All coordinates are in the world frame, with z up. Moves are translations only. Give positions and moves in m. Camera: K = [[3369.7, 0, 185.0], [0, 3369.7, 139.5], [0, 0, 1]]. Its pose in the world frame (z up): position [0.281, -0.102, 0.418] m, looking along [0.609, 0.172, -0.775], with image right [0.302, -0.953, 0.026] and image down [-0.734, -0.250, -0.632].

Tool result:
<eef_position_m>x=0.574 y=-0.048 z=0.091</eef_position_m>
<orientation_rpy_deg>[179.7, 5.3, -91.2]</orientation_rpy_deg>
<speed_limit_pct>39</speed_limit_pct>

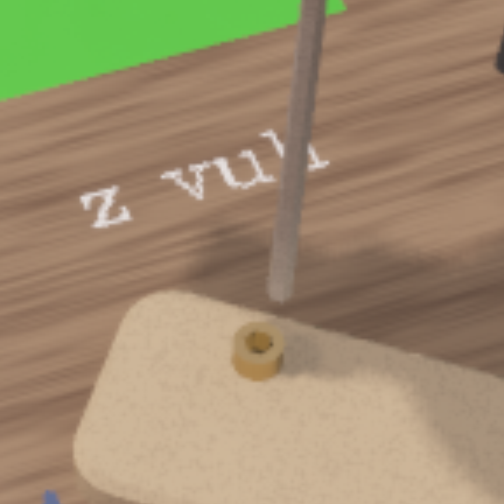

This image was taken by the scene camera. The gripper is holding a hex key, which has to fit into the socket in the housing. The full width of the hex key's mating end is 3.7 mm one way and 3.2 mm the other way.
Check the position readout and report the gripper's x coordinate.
0.574 m

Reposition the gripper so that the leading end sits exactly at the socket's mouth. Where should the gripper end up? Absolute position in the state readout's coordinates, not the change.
x=0.575 y=-0.045 z=0.077
